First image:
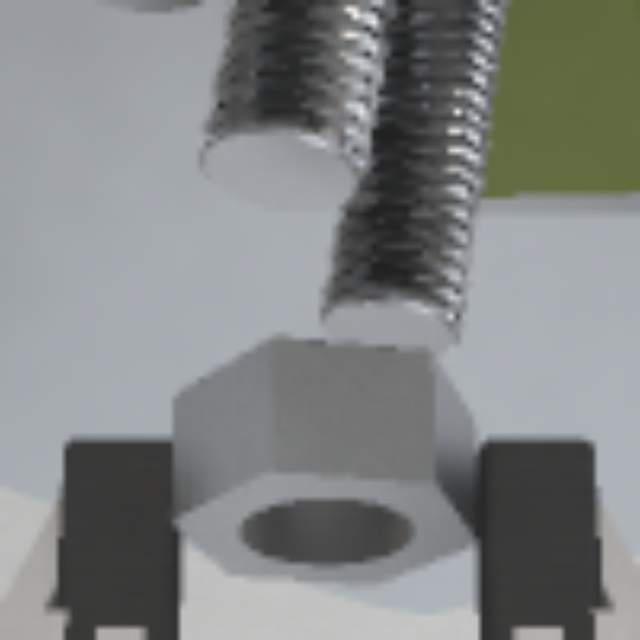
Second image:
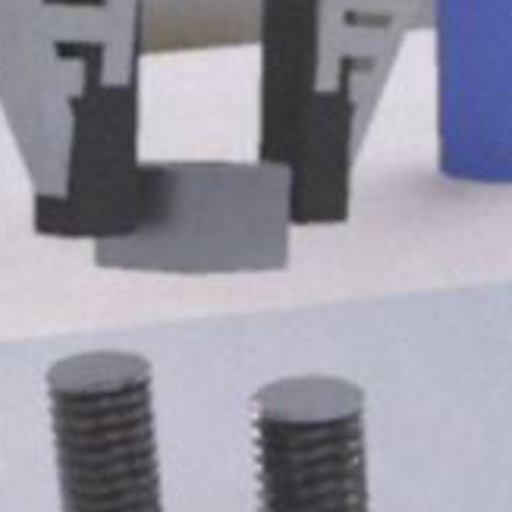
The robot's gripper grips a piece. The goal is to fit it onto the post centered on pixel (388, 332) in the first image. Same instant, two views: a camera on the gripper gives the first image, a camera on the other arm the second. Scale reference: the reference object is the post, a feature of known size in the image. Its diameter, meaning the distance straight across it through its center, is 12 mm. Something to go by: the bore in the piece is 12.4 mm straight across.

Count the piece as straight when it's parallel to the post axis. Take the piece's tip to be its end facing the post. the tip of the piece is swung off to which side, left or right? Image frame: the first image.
left
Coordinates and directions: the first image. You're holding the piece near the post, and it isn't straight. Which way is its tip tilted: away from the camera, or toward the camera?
away
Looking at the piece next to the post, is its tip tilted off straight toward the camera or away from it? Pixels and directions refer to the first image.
Its tip is tilted off away from the camera.
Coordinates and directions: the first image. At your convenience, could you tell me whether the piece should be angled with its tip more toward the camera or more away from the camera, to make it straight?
Toward
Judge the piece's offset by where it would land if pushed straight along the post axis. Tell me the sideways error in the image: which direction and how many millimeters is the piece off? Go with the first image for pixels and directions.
Left, 3.8 mm
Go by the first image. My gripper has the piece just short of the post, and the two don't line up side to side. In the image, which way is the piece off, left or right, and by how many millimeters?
Left, 3.8 mm
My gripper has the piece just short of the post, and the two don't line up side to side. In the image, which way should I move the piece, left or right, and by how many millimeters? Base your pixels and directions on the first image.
Right, 3.8 mm
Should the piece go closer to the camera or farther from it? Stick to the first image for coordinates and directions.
Farther
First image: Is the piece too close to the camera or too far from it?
Too close
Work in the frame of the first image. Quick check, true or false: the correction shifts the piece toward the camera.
False
